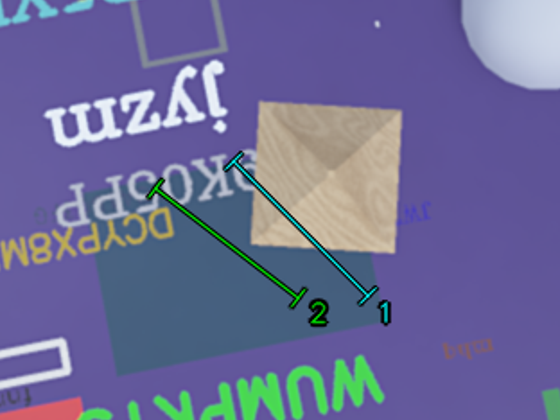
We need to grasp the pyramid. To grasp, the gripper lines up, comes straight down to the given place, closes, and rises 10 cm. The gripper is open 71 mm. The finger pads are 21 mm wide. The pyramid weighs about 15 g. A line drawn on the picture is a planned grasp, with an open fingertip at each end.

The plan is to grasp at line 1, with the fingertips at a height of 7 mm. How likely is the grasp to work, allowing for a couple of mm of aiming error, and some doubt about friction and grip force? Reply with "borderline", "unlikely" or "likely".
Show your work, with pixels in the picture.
Open fingertips: [233, 161] and [368, 295]
Way in: clear.
The fingers overlap it by 10 mm from their tips.
They meet a corner or a slope.
That's too steep for friction to hold.
Answer: unlikely
